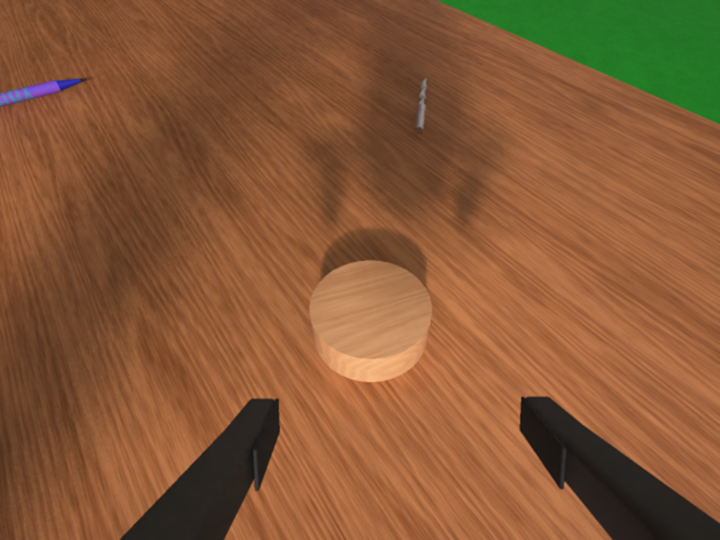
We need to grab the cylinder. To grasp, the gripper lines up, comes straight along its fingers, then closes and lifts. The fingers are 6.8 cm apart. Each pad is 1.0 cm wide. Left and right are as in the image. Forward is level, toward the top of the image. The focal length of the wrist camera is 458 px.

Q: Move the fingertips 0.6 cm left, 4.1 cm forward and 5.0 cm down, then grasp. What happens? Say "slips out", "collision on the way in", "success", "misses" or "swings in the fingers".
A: misses

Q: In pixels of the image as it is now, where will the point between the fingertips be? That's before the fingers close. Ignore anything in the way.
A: (374, 370)

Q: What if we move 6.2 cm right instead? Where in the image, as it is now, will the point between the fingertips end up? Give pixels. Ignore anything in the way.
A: (620, 412)

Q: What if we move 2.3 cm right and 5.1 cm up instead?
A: (530, 304)

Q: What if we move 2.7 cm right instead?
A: (495, 413)

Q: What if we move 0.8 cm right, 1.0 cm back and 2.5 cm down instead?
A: (421, 480)
